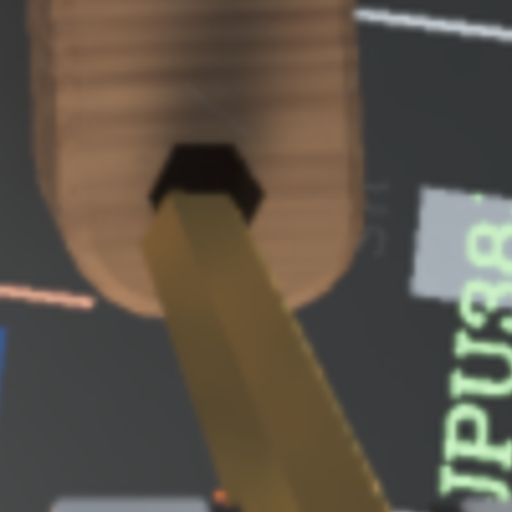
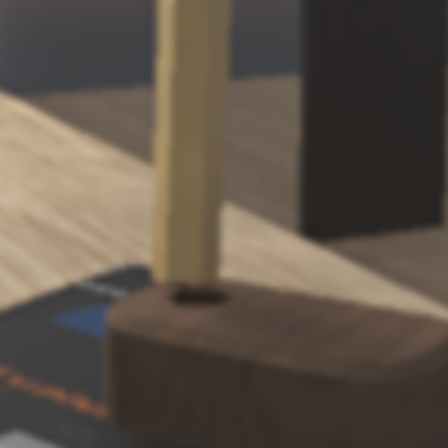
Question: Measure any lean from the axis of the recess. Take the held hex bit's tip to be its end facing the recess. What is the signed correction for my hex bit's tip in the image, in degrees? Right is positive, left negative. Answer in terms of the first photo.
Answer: -4.6°
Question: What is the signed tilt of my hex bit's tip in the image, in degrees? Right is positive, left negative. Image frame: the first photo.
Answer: 4.6°
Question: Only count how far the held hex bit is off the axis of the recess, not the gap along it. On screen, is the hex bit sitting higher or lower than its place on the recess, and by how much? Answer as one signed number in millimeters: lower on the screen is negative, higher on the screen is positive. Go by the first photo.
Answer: -3.1 mm
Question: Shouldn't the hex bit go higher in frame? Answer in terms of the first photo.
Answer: Yes
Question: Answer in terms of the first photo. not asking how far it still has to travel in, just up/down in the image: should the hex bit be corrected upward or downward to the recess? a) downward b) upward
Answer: b
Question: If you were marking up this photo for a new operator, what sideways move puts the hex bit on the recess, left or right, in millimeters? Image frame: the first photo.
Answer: Right, 1.1 mm
